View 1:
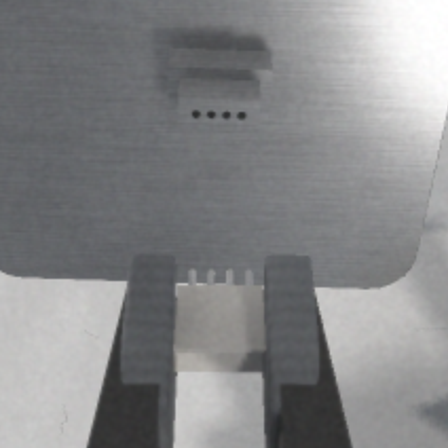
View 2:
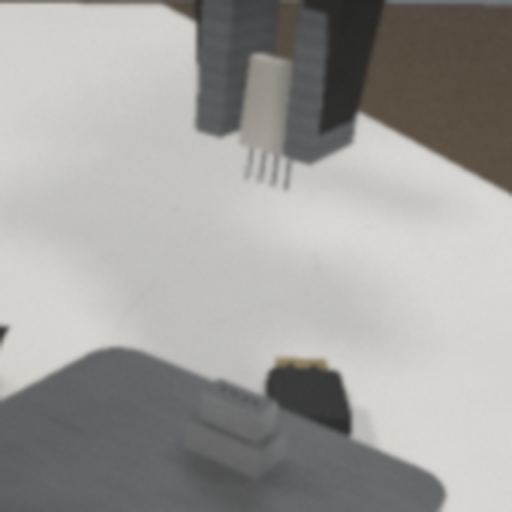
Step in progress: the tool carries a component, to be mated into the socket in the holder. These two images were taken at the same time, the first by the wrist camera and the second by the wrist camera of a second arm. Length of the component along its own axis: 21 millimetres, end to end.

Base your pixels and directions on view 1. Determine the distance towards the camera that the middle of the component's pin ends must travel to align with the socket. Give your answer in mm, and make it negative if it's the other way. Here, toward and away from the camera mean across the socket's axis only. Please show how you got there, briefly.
View 1: tip at [220, 272], socket at [218, 115]
View 2: tip at [265, 184], socket at [239, 395]
Let g be the gap along the axis, d the offset away from view 1's camera, and s the offset to the right in view 1
s ≈ 0.4 mm
In view 1 it looks 21.0 mm out along the axis: 0.51 g + 0.86 d = 21.0
In view 2 it looks 36.8 mm out along the axis: 0.86 g - 0.45 d - 0.24 s = 36.8
Solving: g = 42.5 mm, d = -0.8 mm
=> -0.8
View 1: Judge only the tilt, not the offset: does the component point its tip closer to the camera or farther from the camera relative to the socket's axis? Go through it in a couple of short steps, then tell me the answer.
Tip at [220, 272]
20 mm back along its center line: [219, 359]
If it were straight, that would be at [220, 374]
The difference has a component of 14.1 px closer to the camera
At about 5.84 px/mm, that's 14.1 / 5.84 = 2.4 mm
Its rear end leans asin(2.4 / 20) = 7° that way, so its tip points farther from the camera
=> farther
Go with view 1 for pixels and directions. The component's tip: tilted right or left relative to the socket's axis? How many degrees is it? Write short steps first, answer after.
Tip at [220, 272]
20 mm back along its center line: [219, 359]
If it were straight, that would be at [220, 374]
The difference has a component of 0.6 px left
At about 8.16 px/mm, that's 0.6 / 8.16 = 0.1 mm
Its rear end leans asin(0.1 / 20) = 0° that way
=> 0°
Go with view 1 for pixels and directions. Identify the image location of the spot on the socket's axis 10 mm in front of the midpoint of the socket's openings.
[218, 148]
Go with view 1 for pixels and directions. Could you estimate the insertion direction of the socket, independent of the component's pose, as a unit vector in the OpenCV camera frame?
[0.02, -0.68, 0.73]
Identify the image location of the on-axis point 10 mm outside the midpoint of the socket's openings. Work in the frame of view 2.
[244, 350]
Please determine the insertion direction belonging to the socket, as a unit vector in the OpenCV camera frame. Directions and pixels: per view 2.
[-0.14, 0.83, 0.55]
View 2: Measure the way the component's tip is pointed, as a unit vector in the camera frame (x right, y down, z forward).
[-0.19, 0.87, 0.45]
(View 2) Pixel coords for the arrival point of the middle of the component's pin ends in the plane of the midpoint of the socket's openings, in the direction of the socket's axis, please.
[243, 394]
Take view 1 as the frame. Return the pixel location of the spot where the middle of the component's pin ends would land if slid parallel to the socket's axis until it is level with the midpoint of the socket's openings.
[221, 111]
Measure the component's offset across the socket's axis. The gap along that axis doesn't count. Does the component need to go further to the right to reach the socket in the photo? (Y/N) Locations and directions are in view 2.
N
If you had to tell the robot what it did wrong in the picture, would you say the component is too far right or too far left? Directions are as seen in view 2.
I'd say it's too far right.
